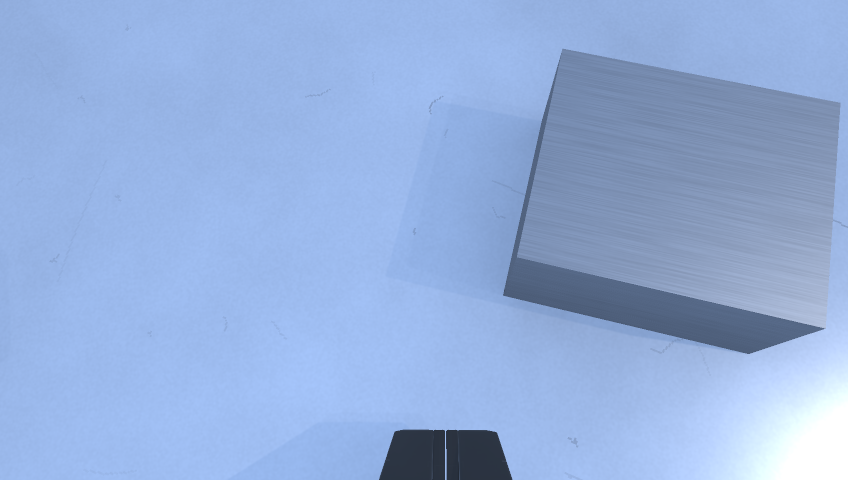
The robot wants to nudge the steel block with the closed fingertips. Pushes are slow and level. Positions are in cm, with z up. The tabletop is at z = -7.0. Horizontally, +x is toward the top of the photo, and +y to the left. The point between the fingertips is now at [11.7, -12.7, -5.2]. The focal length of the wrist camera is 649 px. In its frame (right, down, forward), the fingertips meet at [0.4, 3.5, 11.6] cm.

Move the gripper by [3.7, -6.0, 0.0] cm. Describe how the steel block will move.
It slides, and turns counterclockwise by about 25° (seen from above).

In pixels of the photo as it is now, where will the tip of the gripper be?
[752, 237]

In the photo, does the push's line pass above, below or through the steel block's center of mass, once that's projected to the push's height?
Below it
